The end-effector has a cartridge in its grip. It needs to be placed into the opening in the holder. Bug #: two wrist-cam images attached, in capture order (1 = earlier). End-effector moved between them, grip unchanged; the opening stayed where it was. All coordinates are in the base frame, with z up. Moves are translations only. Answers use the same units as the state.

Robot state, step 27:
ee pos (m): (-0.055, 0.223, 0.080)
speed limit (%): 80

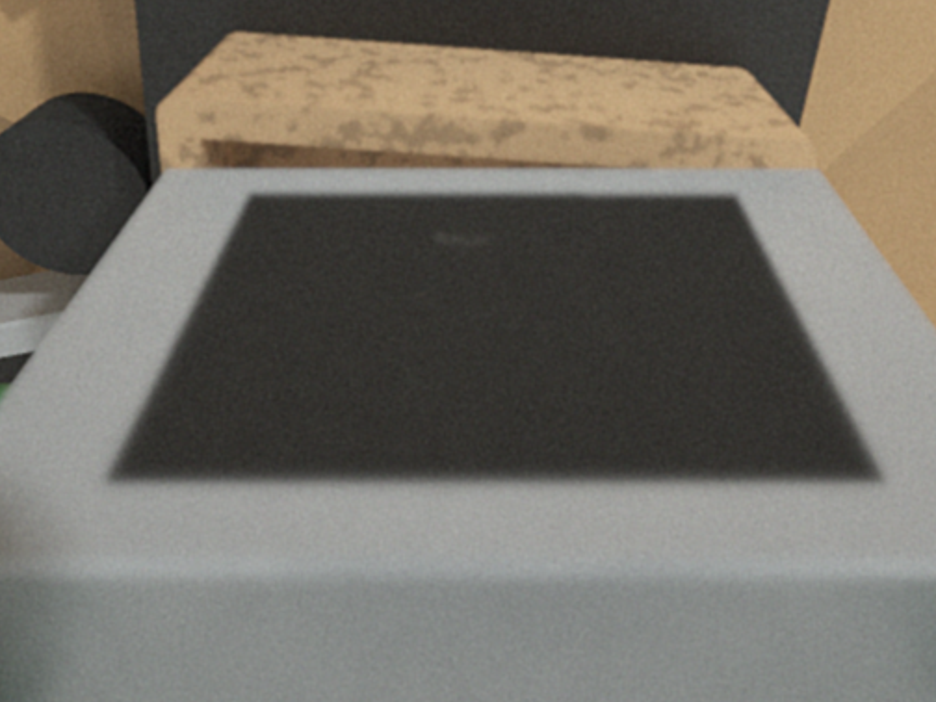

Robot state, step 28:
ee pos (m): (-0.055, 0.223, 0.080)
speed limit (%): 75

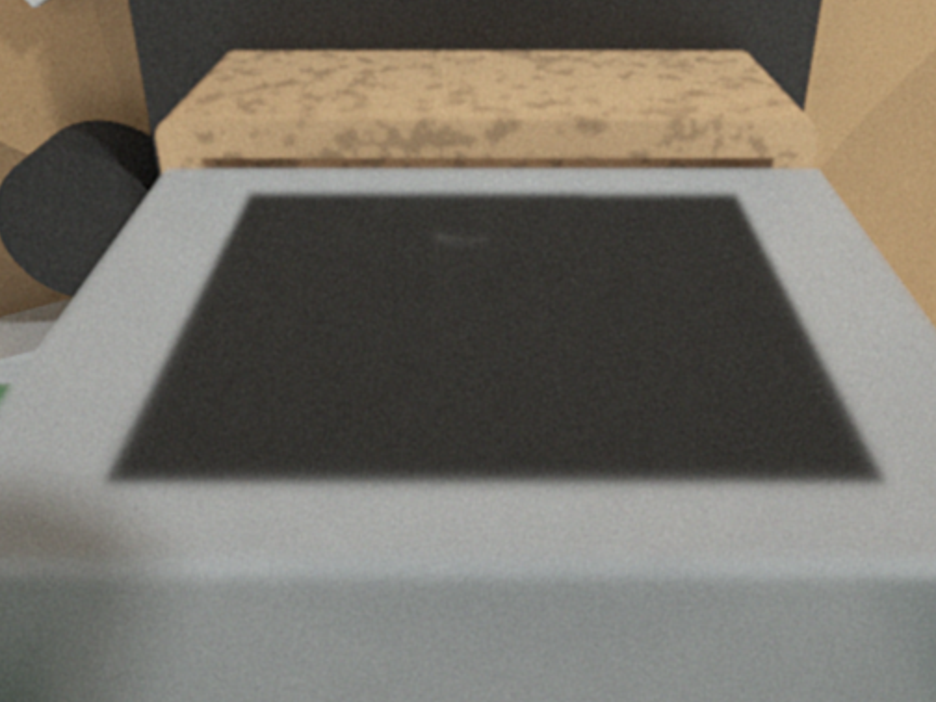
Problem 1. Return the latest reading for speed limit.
75%
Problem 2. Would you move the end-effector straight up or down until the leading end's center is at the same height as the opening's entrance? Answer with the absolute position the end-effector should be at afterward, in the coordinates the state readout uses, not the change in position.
(-0.055, 0.223, 0.069)
